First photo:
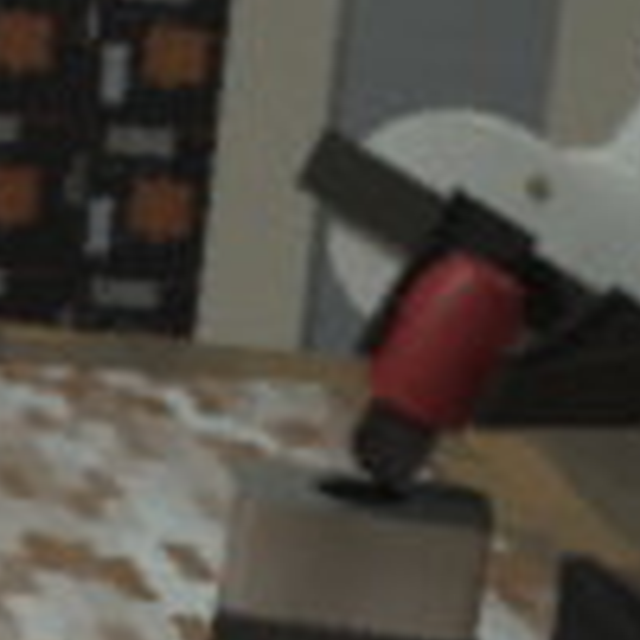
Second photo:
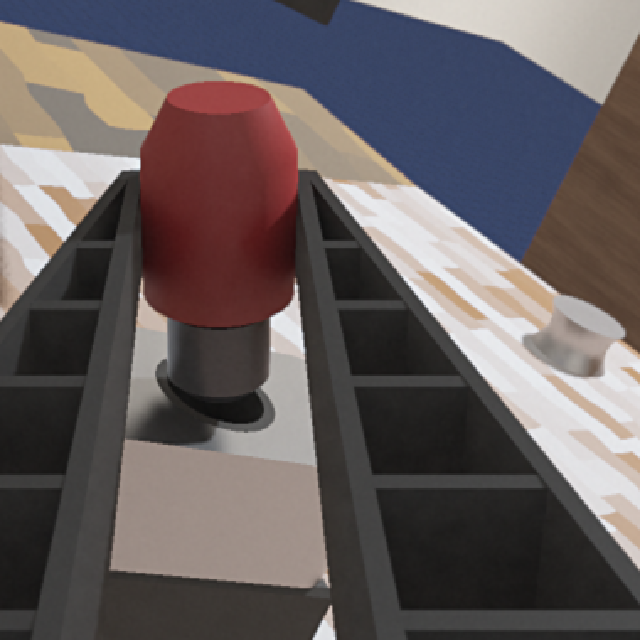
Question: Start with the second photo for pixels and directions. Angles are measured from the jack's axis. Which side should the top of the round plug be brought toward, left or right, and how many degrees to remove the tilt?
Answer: Right, 20°
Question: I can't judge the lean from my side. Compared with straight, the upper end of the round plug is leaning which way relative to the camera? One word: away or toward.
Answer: toward
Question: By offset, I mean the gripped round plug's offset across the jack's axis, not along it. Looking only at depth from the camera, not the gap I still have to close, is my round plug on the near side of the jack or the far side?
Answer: It's on the near side.
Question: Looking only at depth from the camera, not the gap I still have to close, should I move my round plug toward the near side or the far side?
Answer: Toward the far side.
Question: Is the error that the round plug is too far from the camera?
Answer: No
